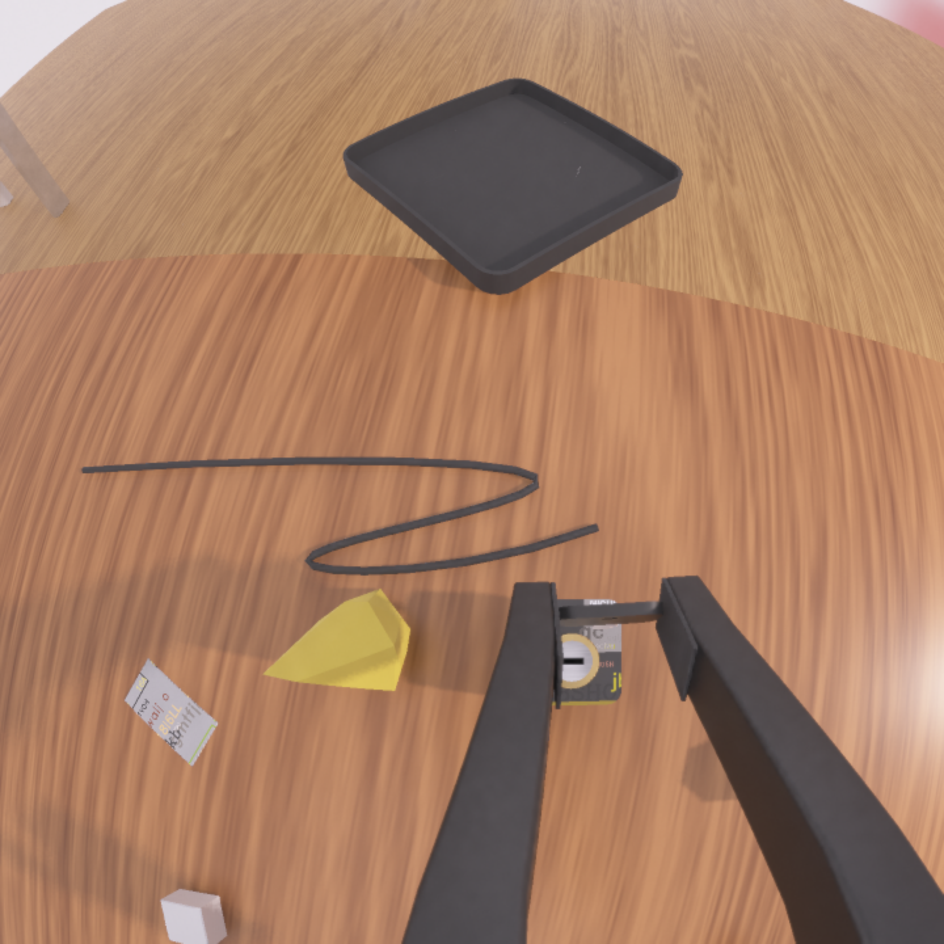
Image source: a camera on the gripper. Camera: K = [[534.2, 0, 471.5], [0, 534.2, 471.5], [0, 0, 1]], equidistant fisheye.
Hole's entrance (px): x=572, y=661
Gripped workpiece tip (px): x=604, y=626
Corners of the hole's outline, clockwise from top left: x=560, y=657, x=584, y=657, x=584, y=664, x=560, y=664
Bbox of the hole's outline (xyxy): [560, 657, 584, 664]
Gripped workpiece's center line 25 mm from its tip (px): x=606, y=619
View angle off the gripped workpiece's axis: 4.4°
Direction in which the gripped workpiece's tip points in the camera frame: [0.21, 0.35, 0.91]
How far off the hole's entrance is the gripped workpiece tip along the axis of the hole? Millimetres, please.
Can't tell exactly when looking along the axis: roughly 0 to 19 mm. A side view would settle it.
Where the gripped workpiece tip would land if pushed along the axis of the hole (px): x=600, y=627
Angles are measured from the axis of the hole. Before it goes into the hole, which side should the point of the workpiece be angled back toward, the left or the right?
It should be angled back toward the left.
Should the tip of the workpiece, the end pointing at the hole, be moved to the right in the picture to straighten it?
No
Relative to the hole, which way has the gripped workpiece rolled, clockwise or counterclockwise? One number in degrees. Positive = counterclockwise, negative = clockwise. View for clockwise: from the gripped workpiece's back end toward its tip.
1.3
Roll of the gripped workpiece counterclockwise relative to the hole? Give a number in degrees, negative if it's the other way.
1.3
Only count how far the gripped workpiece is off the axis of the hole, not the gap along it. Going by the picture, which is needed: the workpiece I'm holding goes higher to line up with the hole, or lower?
lower
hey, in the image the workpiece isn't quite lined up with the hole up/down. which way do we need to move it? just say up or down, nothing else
down
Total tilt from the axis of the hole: 9.3°
